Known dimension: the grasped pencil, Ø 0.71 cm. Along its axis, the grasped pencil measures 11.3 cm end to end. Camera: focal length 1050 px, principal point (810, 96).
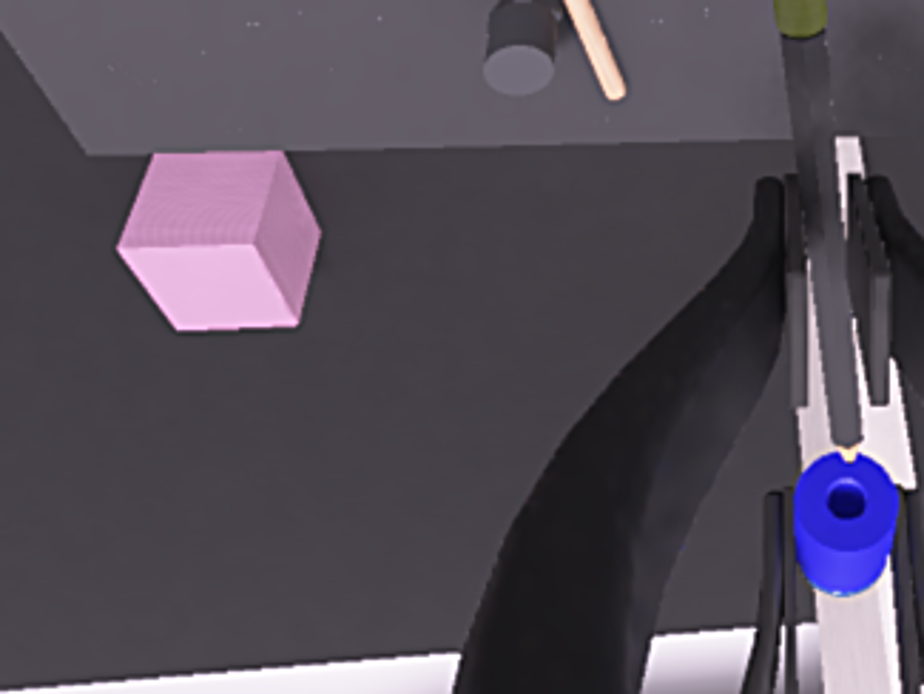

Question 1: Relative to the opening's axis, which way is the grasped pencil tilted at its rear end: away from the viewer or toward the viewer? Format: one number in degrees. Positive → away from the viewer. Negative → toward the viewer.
7

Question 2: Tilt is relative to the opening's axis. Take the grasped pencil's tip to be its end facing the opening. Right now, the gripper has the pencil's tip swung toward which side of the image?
Right

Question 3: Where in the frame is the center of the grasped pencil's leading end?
(850, 463)

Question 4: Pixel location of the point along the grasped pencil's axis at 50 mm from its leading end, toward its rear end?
(831, 287)

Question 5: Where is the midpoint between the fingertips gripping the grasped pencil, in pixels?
(822, 225)

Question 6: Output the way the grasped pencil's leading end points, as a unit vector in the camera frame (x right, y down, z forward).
[0.09, 0.79, 0.60]

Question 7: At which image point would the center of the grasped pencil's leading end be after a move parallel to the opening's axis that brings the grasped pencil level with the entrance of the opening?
(846, 498)

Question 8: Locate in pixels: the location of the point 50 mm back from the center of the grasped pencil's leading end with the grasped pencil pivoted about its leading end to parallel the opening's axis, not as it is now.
(864, 322)

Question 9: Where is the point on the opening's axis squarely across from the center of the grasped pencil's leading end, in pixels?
(850, 464)
